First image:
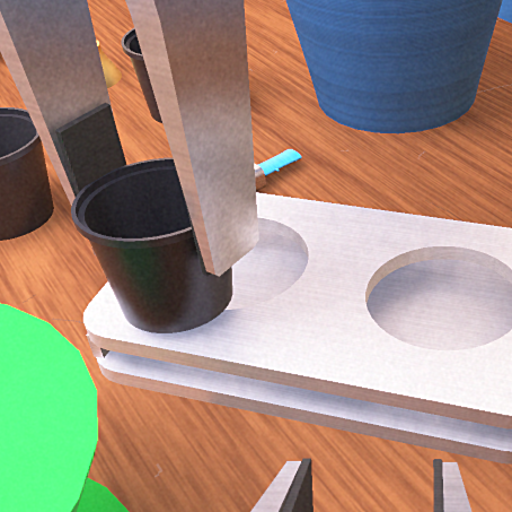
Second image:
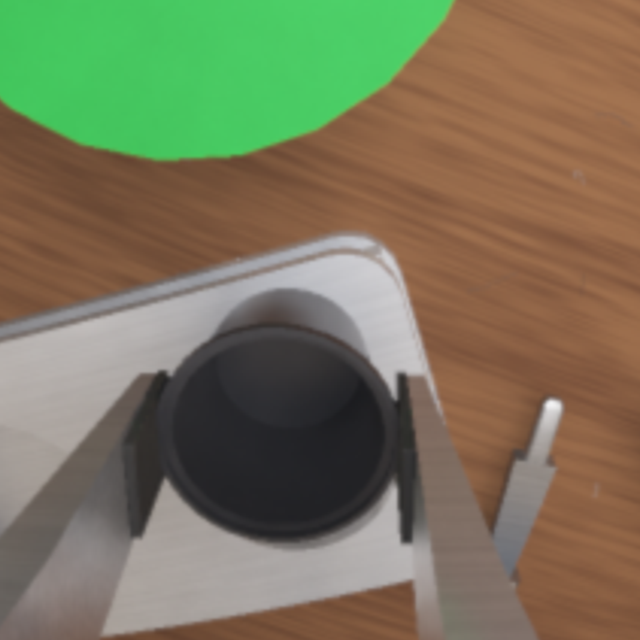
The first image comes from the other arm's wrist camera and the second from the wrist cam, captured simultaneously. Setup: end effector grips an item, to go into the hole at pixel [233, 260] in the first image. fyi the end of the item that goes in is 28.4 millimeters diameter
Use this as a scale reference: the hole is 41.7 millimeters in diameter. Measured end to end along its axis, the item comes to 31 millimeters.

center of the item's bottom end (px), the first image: [177, 297]
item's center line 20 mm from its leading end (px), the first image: [162, 233]
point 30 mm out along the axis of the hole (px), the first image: [216, 166]
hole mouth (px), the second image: [288, 459]
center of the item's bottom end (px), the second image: [289, 361]
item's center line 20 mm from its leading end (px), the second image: [281, 410]
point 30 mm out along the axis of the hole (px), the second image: [271, 543]
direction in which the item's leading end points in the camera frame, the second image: [0.06, -0.22, 0.97]
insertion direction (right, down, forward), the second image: [0.09, -0.18, 0.98]
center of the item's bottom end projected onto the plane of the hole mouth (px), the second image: [289, 358]
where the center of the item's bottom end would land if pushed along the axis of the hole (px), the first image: [179, 302]
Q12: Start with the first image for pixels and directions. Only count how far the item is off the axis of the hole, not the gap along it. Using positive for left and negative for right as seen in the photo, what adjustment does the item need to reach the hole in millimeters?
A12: -16.3 mm
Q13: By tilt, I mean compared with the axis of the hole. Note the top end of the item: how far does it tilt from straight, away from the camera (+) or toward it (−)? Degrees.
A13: 3°
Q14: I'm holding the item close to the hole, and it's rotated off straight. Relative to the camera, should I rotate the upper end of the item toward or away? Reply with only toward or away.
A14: toward
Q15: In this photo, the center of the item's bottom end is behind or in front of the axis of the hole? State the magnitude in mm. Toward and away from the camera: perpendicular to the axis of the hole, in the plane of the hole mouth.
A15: in front, 13.3 mm
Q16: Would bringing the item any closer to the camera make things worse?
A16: Yes
